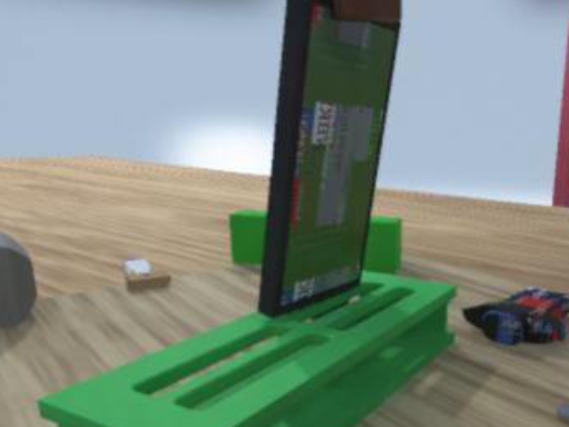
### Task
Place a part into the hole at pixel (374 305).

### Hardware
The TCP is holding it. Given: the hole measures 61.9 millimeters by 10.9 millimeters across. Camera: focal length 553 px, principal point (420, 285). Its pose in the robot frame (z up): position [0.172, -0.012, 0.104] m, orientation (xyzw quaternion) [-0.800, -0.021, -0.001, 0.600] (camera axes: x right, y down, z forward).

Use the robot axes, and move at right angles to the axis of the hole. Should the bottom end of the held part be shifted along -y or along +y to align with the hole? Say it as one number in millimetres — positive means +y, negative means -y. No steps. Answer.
-2
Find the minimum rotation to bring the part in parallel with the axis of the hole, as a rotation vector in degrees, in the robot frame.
[-3, -9, 0]
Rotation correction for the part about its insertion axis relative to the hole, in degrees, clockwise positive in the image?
-2.4
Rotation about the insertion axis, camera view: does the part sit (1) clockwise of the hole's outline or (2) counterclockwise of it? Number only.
1
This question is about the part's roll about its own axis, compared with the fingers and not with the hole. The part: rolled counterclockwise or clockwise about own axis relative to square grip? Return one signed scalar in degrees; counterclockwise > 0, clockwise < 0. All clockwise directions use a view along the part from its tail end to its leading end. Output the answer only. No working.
+24.5
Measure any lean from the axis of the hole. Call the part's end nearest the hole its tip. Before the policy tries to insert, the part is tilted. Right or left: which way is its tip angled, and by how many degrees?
Left, 8.4 degrees
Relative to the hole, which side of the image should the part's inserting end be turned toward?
Right
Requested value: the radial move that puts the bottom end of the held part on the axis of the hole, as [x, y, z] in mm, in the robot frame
[26.2, -2.1, 0.0]
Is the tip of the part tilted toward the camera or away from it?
away
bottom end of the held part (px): (313, 298)
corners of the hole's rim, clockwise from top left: (320, 325), (397, 286), (417, 289), (344, 330)
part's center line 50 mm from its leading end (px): (328, 183)
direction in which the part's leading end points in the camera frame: [-0.18, 0.93, 0.33]
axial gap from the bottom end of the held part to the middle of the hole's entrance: 2 mm
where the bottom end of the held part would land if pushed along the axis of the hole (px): (313, 302)
